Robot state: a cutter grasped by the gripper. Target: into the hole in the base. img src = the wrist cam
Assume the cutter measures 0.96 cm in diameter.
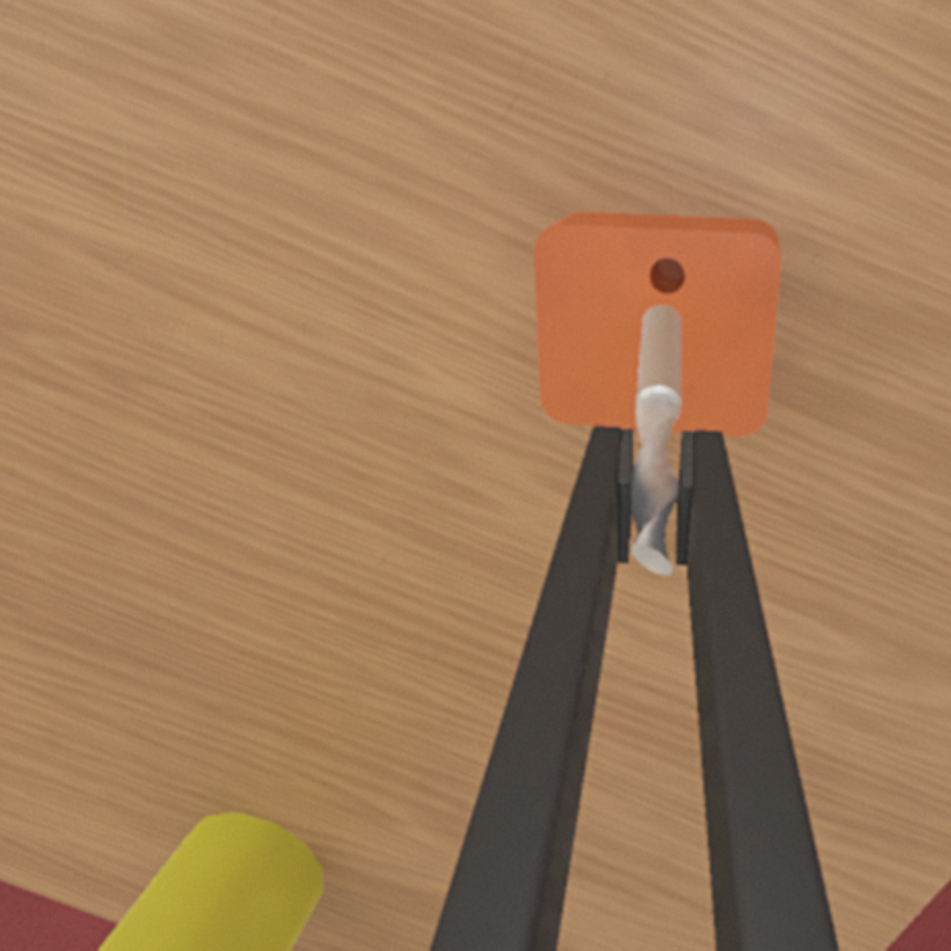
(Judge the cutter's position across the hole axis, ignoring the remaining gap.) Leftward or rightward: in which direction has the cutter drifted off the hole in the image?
Rightward
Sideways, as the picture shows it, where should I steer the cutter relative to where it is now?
Further left
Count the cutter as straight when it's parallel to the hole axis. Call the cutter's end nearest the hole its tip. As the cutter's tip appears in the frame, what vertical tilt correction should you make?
Tip tilted down
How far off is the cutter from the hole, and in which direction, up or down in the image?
5.3 mm down
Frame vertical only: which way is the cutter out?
Toward the bottom
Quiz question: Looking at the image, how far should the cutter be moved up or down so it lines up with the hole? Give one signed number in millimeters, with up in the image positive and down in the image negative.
+5.3 mm
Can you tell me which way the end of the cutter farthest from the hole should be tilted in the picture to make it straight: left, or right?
Left
